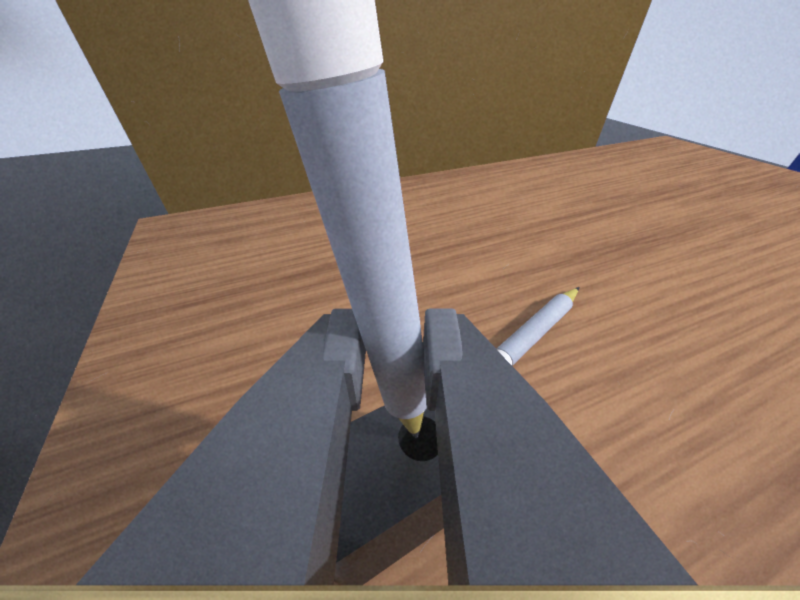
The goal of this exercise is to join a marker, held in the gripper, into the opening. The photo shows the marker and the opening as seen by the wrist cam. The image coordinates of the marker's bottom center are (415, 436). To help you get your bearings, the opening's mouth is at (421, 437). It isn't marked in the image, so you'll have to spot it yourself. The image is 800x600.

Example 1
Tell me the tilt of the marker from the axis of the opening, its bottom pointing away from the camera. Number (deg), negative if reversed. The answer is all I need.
1

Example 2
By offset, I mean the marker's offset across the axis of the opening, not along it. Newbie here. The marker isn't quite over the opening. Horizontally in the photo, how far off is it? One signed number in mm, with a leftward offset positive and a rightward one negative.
+1.8 mm

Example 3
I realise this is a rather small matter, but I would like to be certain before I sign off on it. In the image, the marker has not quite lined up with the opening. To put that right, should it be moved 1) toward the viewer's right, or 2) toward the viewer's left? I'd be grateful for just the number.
1

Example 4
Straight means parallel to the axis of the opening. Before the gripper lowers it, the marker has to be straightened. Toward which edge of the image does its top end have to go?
Right

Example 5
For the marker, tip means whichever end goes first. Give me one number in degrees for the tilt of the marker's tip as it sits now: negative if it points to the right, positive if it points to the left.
-8°
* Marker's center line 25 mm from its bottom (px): (407, 398)
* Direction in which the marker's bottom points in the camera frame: [0.14, 0.73, 0.67]
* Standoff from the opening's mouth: 1.3 mm
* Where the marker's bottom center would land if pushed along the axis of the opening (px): (415, 437)
